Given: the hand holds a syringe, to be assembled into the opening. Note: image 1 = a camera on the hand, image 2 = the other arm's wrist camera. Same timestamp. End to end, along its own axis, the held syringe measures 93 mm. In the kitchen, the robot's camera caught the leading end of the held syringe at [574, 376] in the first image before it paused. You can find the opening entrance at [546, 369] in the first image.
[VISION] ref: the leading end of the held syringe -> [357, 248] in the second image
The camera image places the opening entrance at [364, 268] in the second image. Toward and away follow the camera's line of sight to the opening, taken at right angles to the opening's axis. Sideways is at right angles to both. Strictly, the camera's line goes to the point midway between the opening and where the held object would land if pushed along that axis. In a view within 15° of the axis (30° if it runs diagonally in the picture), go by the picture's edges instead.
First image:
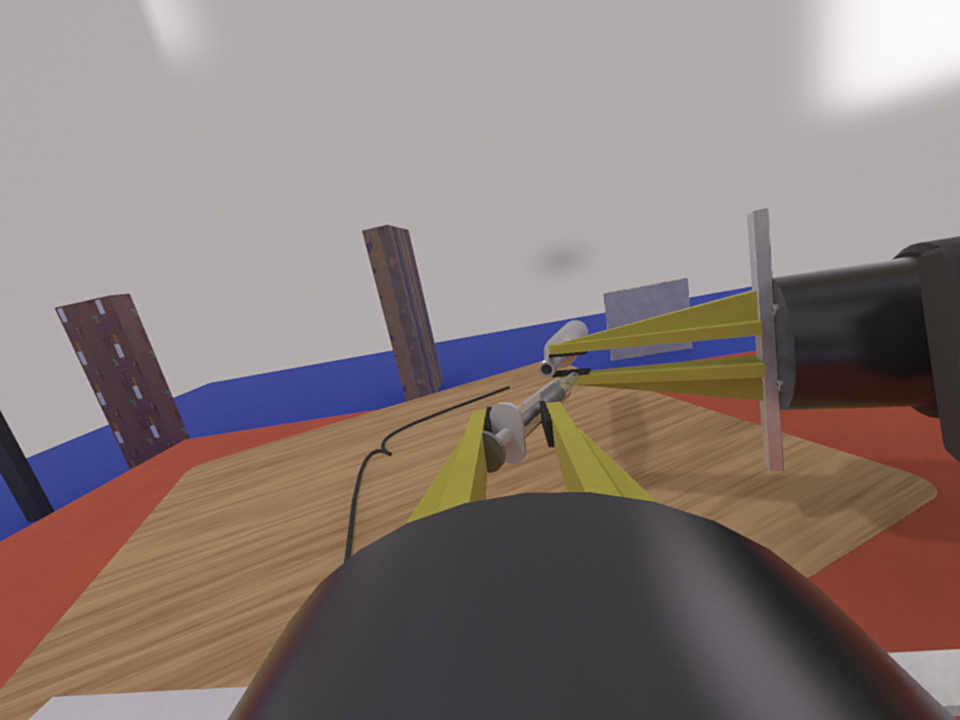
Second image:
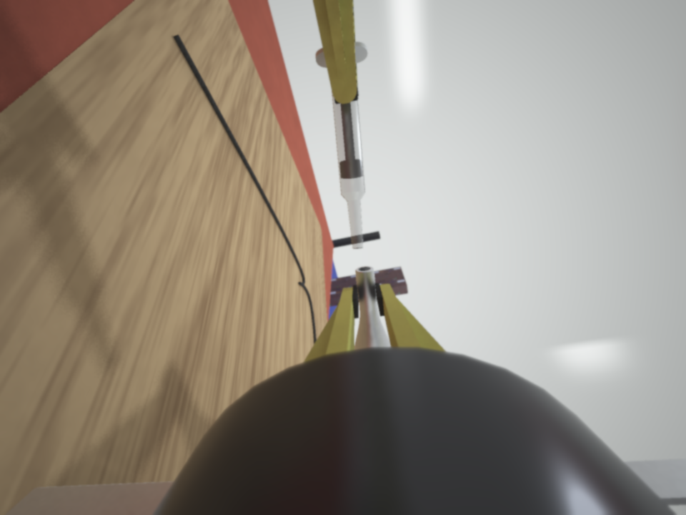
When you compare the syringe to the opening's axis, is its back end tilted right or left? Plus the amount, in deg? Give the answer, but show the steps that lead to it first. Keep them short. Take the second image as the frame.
Tip at [357, 248]
50 mm back along its center line: [347, 126]
If it were straight, that would be at [343, 121]
The difference has a component of 3.0 px right
At about 2.54 px/mm, that's 3.0 / 2.54 = 1.2 mm
Its back end leans asin(1.2 / 50) = 1° that way, so its tip points left
=> 1° right
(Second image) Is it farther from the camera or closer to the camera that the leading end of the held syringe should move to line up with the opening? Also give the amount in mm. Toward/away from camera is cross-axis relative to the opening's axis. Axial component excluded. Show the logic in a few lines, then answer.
The second image: tip at [357, 248], opening at [364, 268]
The first image: tip at [574, 376], opening at [546, 369]
Let g be the gap along the axis, d the offset away from the second image's camera, and s the offset to the right in the second image
s ≈ -1.9 mm
In the second image it looks 9.1 mm out along the axis: 0.95 g + 0.32 d = 9.1
In the first image it looks 13.1 mm across the axis (right is positive): -0.7 d - 0.71 s = 13.1
Solving: g = 15.2 mm, d = -16.8 mm
=> 16.8 mm farther
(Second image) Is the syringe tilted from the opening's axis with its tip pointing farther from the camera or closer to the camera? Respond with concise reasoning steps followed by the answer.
If it were straight, the syringe would be seen about 75° from end-on
It's seen about 85° from end-on
Its back end leans 85 - 75 = 10° farther from the camera, so its tip points closer to the camera
=> closer
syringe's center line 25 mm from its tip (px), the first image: [558, 390]
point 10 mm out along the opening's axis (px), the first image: [543, 373]
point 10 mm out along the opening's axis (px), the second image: [362, 249]
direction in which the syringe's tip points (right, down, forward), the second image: [0.09, 0.99, 0.11]
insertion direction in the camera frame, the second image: [0.12, 0.95, 0.28]
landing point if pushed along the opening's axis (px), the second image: [361, 281]
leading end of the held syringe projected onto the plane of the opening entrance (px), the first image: [578, 369]
